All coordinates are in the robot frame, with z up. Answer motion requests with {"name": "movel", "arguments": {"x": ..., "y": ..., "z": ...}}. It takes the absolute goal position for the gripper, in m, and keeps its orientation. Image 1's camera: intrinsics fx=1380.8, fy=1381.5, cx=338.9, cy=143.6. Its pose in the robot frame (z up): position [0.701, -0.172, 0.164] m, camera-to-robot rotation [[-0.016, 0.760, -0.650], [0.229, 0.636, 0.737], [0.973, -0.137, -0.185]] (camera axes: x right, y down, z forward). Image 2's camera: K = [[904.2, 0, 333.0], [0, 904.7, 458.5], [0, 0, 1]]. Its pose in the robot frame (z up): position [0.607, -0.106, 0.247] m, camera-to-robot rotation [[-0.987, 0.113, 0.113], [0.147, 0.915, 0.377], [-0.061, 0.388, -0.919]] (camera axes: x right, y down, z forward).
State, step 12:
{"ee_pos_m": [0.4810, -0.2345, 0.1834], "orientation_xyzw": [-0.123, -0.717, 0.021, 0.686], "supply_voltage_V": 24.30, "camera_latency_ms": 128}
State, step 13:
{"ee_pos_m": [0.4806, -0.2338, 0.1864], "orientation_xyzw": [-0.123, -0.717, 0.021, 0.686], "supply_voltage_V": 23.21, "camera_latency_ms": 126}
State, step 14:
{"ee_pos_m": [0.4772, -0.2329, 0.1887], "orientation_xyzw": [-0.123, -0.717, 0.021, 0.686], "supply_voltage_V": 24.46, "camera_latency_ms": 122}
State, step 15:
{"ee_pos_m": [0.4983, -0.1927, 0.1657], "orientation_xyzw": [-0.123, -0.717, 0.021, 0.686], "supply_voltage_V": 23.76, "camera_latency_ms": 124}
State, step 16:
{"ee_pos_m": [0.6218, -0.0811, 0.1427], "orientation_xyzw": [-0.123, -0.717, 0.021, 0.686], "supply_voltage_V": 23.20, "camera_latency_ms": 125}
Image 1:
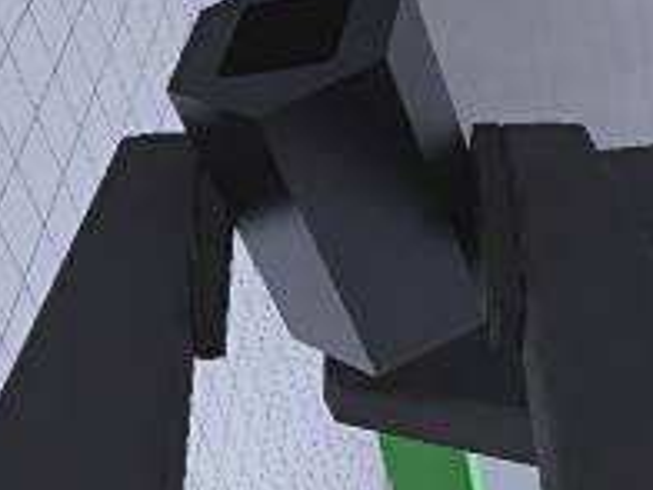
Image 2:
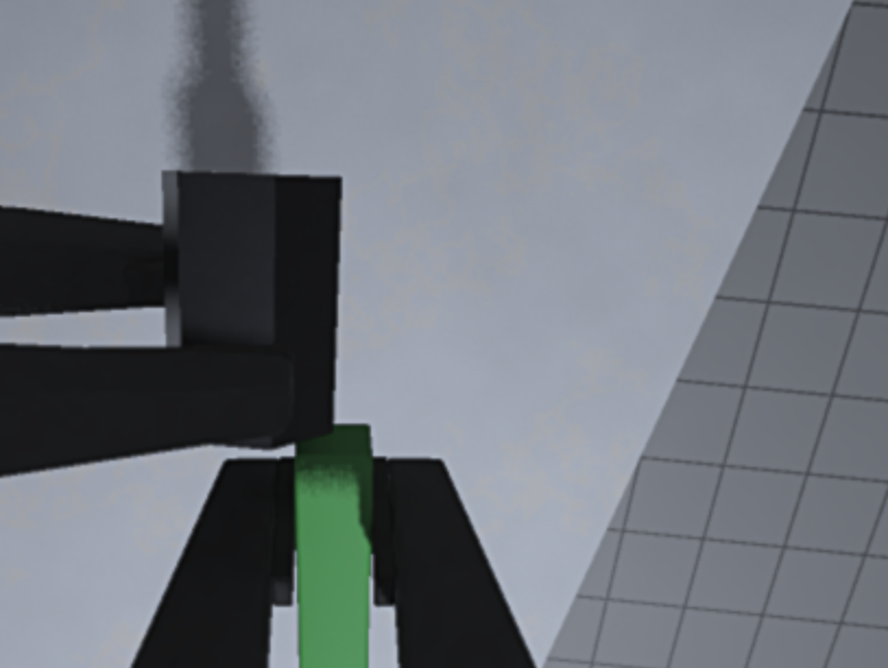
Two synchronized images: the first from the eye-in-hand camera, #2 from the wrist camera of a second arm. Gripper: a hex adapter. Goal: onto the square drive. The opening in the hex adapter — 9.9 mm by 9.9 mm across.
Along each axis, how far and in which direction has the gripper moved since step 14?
[0.1446, 0.1518, -0.0460]
